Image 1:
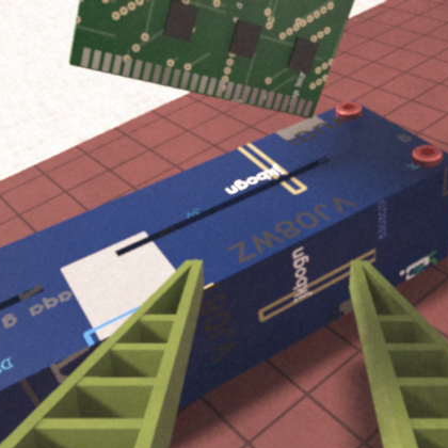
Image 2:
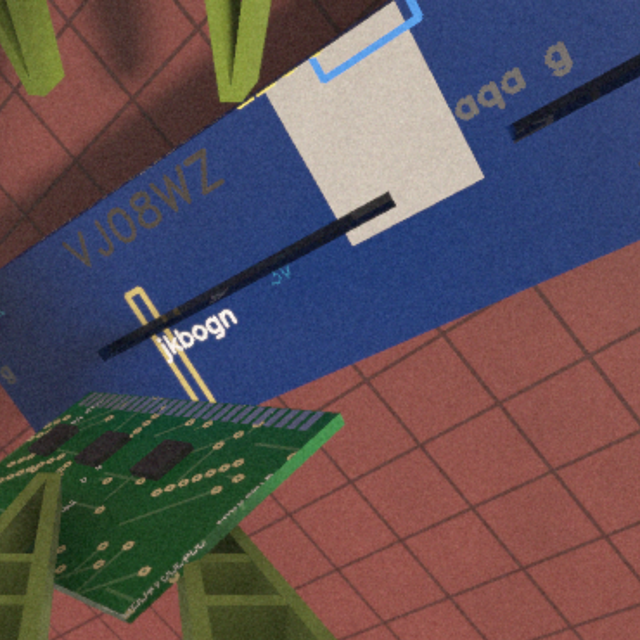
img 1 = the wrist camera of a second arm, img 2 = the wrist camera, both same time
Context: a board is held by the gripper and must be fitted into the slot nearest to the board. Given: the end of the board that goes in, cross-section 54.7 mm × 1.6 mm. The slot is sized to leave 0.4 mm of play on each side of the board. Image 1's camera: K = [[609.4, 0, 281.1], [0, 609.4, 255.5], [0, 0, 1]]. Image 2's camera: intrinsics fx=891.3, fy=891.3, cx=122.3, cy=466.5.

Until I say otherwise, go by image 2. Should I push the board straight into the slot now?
Not yet. Swing the board's rear end 23 degrees right and 15 degrees up in the image, pivoting on its leading end. Roll it 10 degrees counterclockwise, as seen from its rear end. Shift the board 3 mm left and 7 mm up in the image. Then slide it straight in.
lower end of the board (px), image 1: [202, 93]
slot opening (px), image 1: [229, 203]
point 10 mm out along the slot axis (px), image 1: [222, 166]
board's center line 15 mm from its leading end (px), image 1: [221, 22]
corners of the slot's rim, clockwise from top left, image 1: [114, 251], [325, 156], [330, 160], [118, 257]
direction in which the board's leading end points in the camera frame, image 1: [-0.32, 0.84, 0.43]
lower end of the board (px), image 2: [195, 404]
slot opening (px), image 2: [228, 287]
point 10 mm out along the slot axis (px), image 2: [208, 312]
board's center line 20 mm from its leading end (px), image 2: [91, 490]
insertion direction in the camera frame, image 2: [0.39, -0.53, 0.75]
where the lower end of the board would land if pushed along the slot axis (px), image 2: [244, 333]
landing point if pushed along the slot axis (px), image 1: [220, 185]
